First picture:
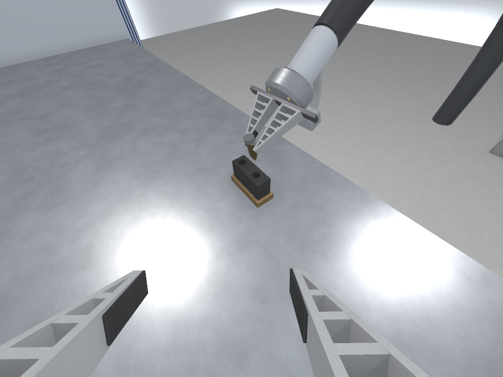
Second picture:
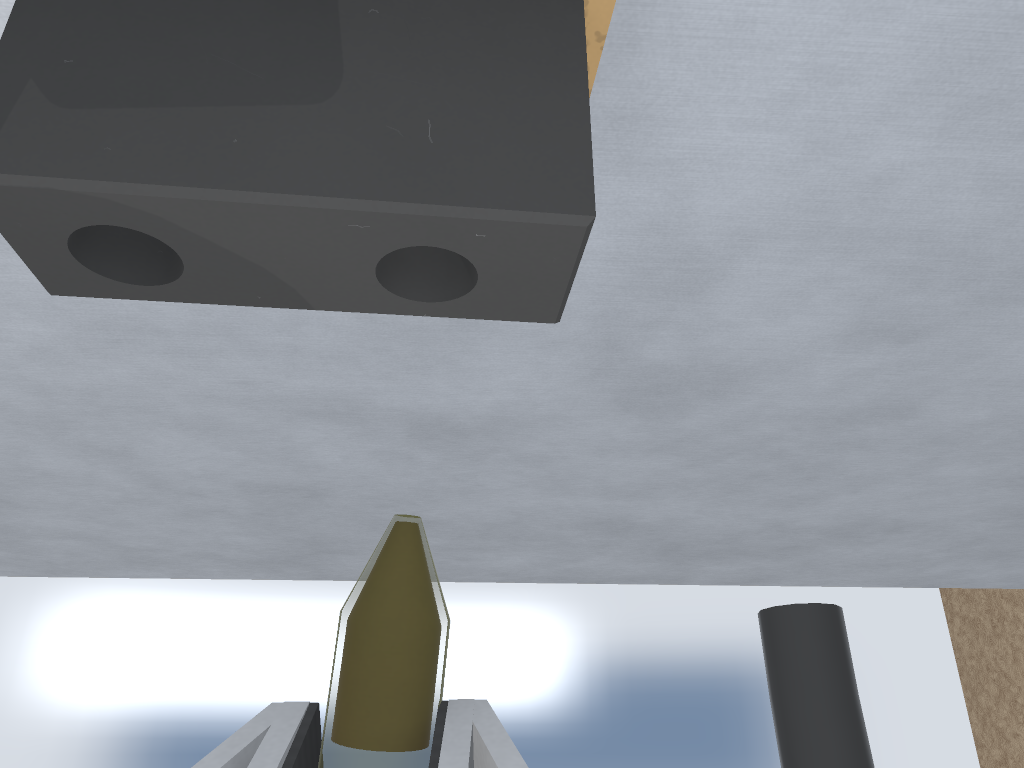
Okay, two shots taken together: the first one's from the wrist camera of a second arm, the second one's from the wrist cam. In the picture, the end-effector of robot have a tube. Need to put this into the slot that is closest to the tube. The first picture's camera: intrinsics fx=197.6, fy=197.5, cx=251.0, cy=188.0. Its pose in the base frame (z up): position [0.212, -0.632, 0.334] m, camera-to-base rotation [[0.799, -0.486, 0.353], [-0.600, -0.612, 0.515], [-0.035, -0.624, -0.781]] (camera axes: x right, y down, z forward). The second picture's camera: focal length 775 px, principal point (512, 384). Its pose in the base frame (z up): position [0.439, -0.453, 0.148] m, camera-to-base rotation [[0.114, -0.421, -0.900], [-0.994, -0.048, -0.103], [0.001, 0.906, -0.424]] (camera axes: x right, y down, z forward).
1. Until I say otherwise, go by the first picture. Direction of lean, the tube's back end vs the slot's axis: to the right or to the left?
left
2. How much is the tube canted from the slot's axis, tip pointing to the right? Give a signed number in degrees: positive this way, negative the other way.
10.3
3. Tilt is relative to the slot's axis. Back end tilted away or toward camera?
toward
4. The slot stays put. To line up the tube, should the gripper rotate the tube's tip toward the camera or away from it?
Rotate the tip 2.9° toward the camera.
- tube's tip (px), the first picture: (255, 160)
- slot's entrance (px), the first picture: (256, 175)
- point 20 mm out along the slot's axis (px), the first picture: (255, 166)
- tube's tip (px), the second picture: (407, 516)
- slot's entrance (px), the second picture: (426, 275)
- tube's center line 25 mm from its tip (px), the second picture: (380, 739)
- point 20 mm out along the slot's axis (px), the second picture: (419, 407)
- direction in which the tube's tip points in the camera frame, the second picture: [0.09, -0.96, 0.27]
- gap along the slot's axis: 34.2 mm
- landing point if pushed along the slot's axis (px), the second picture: (421, 277)
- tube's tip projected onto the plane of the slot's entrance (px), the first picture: (255, 175)
